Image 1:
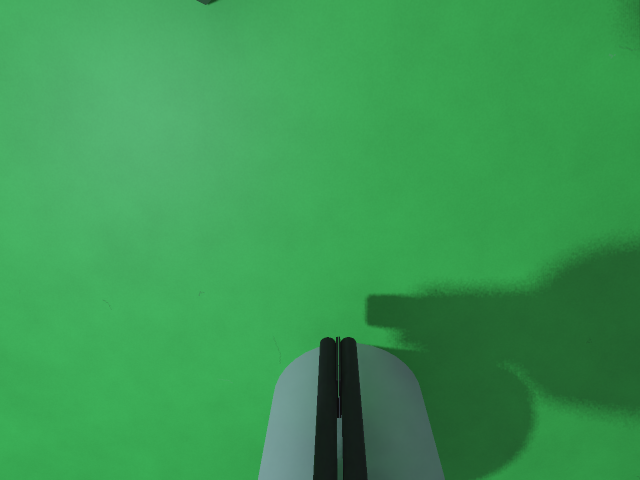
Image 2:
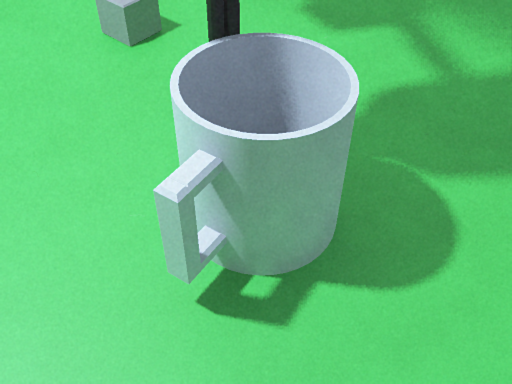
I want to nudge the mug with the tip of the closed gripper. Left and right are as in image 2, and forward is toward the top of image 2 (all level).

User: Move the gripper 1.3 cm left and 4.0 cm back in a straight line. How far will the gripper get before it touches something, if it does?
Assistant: About 1.6 cm
